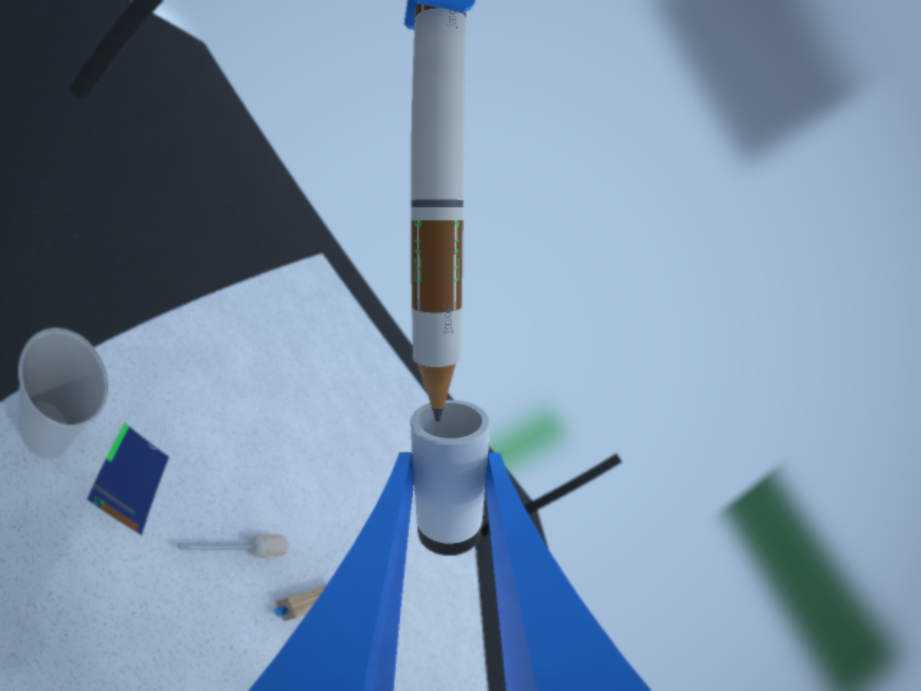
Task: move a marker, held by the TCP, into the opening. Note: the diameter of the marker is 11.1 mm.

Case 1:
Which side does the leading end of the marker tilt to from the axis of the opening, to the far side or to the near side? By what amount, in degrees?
2° to the near side
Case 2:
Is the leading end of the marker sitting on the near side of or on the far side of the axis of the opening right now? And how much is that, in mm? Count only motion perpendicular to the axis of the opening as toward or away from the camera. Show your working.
Leading end at (437, 420), opening at (450, 419)
Gap along the axis ≈ 1.3 mm
Pushed straight in, it lands at (437, 424)
Its miss has a component of 5.1 px to the near side
Scale that way ≈ 2.19 px/mm
Offset = 5.1 / 2.19 = 2.3 mm
=> 2.3 mm to the near side
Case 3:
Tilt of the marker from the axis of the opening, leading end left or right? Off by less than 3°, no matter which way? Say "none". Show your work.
Leading end at (437, 420)
50 mm back along its center line: (436, 211)
If it were straight, that would be at (438, 211)
The difference has a component of 2.1 px left
At about 4.82 px/mm, that's 2.1 / 4.82 = 0.4 mm
Its tail end leans asin(0.4 / 50) = 0° that way
=> none
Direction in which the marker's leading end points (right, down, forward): [-0.01, 0.94, 0.35]
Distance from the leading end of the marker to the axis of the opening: 3.9 mm
